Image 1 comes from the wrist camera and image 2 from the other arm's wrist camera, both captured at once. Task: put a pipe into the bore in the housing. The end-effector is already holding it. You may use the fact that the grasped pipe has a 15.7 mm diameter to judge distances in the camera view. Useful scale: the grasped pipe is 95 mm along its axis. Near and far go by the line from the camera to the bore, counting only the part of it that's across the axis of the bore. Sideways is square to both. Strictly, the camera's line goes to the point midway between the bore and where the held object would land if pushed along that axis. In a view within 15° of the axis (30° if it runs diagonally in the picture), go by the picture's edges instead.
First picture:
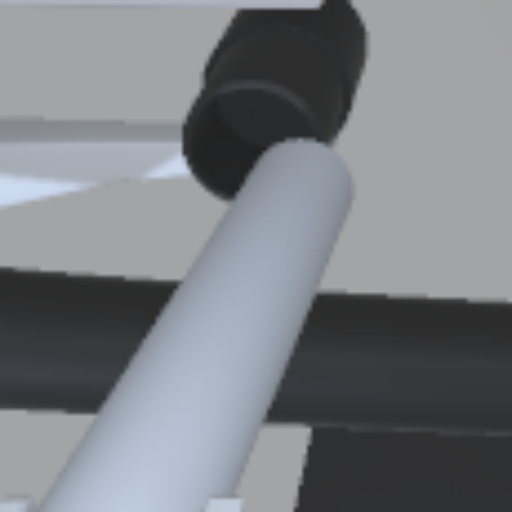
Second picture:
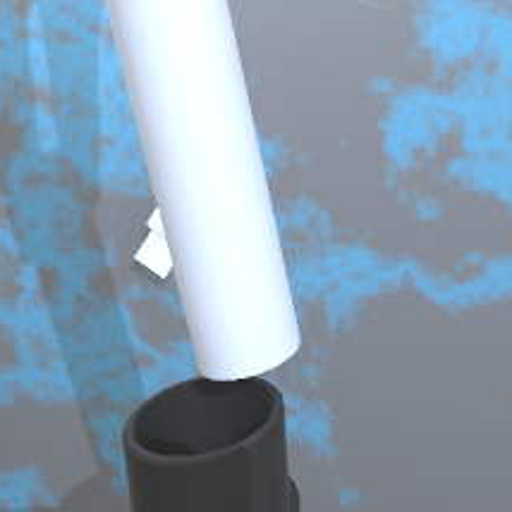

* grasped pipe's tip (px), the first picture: (302, 188)
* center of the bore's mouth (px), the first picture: (253, 146)
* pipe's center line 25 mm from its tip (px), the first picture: (261, 266)
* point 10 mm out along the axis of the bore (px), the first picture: (237, 181)
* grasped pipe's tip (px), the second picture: (250, 352)
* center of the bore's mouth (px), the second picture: (205, 412)
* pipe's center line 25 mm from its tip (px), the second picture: (215, 203)
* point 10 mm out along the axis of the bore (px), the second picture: (200, 350)
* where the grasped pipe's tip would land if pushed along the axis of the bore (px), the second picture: (252, 382)
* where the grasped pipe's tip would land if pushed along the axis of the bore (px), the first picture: (308, 170)

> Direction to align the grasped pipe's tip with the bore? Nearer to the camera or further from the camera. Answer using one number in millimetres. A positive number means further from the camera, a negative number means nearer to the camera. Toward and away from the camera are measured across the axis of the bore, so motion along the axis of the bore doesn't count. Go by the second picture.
-6.0

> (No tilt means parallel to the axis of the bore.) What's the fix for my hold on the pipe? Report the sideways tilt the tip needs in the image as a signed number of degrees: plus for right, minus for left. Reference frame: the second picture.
-7.9°

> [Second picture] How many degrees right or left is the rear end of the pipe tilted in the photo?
7.9° left.

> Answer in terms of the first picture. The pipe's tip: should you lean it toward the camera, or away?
toward

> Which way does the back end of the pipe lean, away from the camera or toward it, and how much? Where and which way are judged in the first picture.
Toward the camera, 7.2 degrees.
